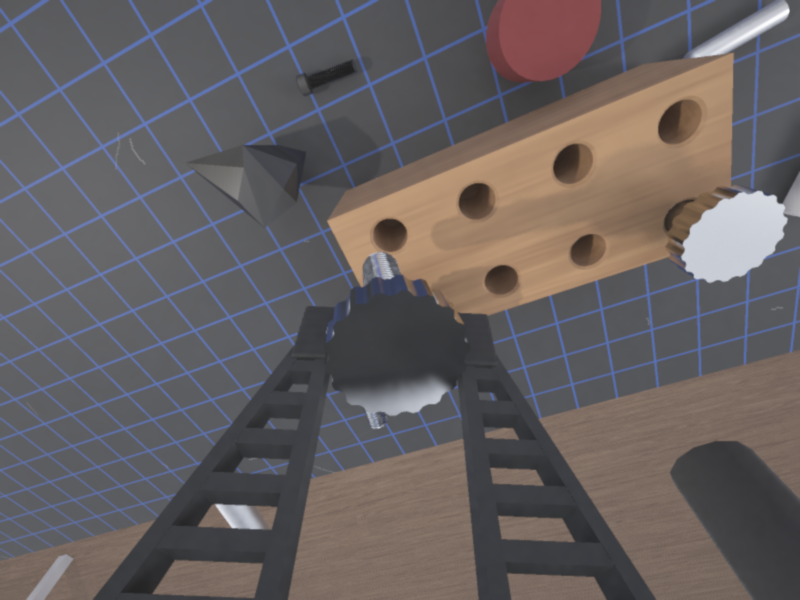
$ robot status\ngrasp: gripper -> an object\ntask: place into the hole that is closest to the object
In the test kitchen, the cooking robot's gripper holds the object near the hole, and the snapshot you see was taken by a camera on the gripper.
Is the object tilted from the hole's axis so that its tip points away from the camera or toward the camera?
away
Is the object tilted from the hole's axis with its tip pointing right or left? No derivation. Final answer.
left
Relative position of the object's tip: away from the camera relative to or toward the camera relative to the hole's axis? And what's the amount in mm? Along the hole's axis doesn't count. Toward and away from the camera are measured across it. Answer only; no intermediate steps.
away, 4.5 mm
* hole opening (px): (390, 236)
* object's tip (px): (380, 268)
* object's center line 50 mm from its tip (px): (396, 350)
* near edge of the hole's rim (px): (392, 219)
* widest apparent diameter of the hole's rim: 35 px
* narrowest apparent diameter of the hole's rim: 33 px
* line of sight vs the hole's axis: 19.5°
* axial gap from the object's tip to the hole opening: 19.4 mm
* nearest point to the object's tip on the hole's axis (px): (387, 256)
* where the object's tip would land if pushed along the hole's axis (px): (383, 247)
